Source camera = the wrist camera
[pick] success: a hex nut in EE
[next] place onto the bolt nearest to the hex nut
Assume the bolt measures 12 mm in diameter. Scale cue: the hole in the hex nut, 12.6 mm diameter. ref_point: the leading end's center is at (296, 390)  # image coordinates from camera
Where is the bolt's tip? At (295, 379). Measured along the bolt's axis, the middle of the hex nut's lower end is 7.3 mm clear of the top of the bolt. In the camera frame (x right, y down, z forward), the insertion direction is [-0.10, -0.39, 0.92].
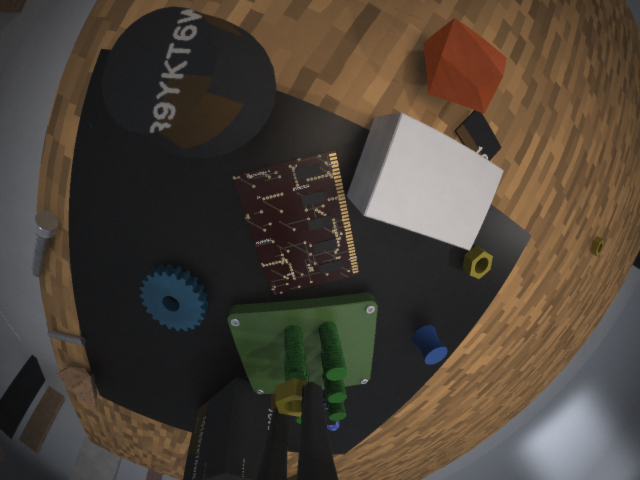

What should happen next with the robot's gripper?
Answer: It's lined up and straight, so guide it straight on.
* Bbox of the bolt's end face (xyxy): [284, 372, 306, 385]
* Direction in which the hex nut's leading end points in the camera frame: [-0.10, -0.38, 0.92]
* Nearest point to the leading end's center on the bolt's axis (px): (296, 390)
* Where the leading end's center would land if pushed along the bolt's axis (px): (295, 379)
